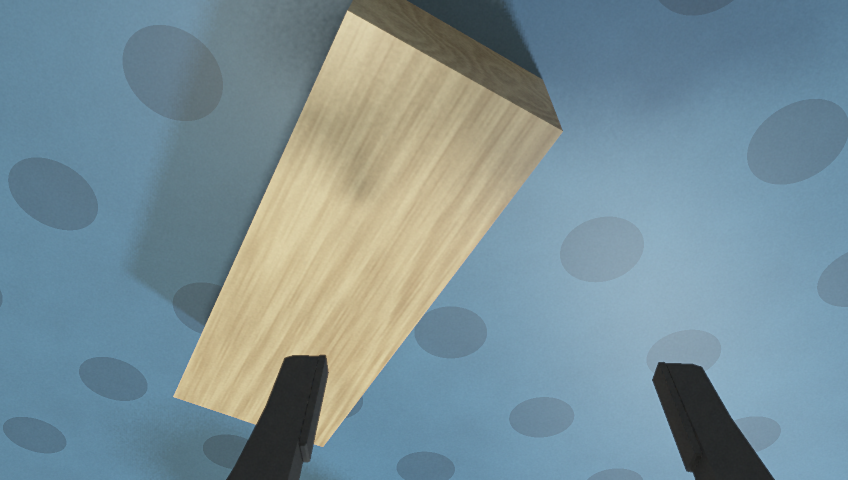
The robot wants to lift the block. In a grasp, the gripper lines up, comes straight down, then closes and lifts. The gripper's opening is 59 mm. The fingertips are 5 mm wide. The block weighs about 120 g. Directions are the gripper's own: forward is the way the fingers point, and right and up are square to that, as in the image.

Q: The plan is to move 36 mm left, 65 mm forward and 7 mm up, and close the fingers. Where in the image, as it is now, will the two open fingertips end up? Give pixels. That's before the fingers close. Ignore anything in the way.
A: [229, 160] and [449, 163]

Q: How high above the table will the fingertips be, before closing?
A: 8 mm

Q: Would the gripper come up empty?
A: Yes

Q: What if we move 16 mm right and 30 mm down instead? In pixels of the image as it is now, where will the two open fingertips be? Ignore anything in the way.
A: [415, 461] and [696, 468]
